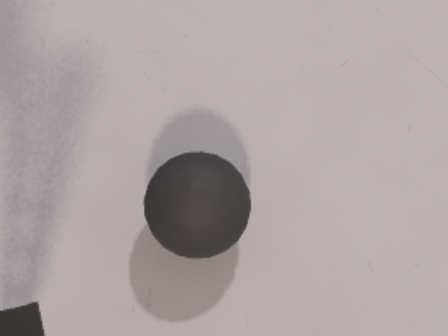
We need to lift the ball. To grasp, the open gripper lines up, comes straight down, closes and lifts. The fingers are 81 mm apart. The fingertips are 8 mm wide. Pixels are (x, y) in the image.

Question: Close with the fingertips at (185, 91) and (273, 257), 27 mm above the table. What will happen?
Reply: It slips out as the fingers close.
